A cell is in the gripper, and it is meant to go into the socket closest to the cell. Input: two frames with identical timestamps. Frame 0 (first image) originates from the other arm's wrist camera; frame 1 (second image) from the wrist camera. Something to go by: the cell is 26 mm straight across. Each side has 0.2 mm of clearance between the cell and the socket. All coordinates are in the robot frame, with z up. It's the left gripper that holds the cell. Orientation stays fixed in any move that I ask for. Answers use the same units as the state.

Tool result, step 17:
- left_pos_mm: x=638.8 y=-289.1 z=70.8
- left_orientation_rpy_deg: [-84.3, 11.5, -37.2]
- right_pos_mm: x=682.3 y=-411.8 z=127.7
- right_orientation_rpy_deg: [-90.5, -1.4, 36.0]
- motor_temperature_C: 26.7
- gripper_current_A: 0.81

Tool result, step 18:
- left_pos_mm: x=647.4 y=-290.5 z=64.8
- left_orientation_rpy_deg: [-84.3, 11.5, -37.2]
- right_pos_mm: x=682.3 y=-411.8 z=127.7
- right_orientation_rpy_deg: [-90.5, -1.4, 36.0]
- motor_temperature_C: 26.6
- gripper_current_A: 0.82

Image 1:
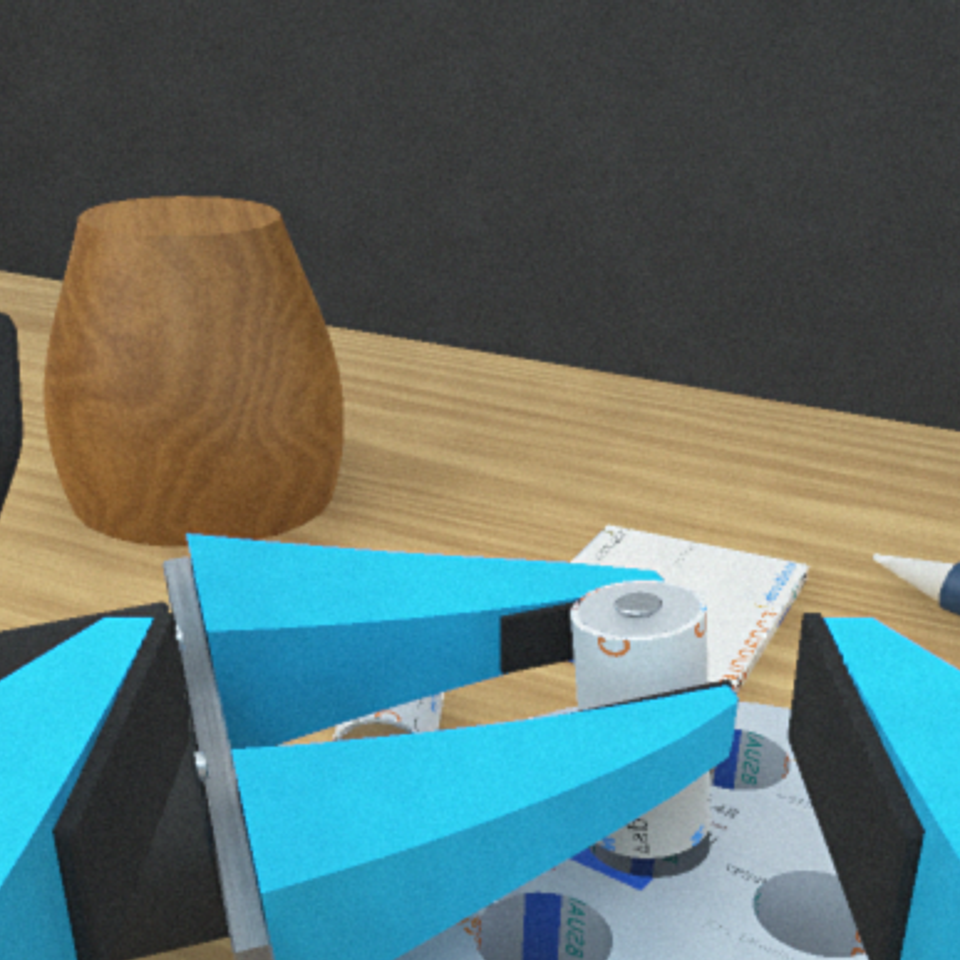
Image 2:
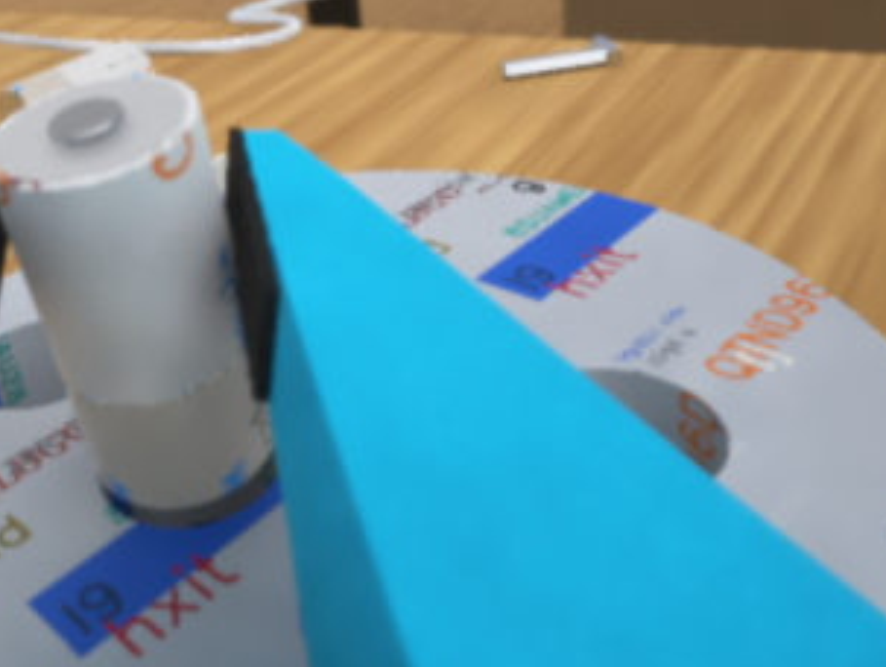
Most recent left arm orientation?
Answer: [-84.3, 11.5, -37.2]
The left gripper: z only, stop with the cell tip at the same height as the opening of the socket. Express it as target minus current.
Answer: x=0.0 y=0.0 z=-4.3
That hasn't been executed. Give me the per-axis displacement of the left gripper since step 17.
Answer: x=8.6 y=-1.4 z=-6.0
